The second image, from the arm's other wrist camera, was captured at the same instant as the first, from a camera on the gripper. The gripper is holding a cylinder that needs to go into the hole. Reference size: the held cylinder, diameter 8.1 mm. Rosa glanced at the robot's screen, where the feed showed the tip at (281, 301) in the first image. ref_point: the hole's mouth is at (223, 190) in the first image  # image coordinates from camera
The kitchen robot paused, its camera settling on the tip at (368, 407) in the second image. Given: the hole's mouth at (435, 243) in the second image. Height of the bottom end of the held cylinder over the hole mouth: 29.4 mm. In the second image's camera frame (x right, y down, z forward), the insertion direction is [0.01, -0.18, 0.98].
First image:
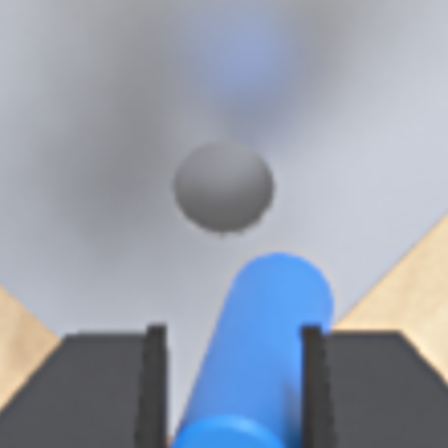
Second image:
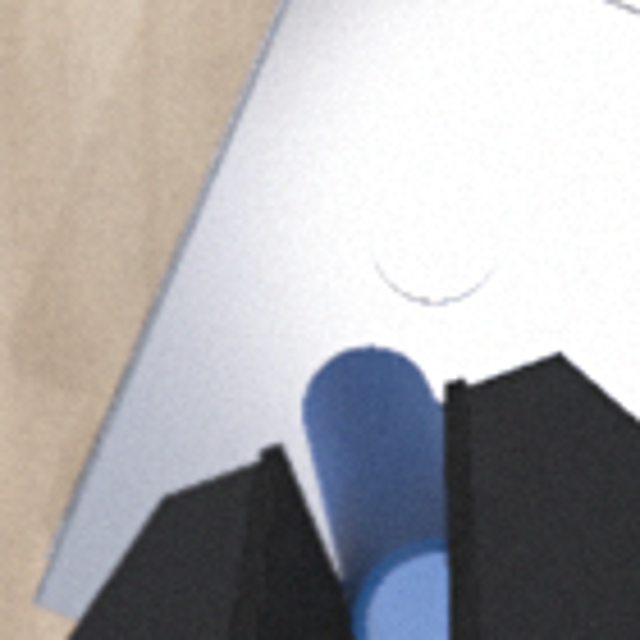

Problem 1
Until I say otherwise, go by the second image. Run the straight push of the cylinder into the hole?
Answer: Not yet. Tilt the cylinder's back end 7° left and 2° away from the camera, pivoting on its tip. Shift the cylinder 4 mm right and 1 mm towards the camera. Then slide it straight in.
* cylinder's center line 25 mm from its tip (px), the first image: (244, 425)
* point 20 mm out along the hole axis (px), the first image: (223, 259)
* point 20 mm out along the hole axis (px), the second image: (438, 336)
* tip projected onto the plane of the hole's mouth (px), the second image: (374, 261)
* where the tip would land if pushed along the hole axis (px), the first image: (273, 193)
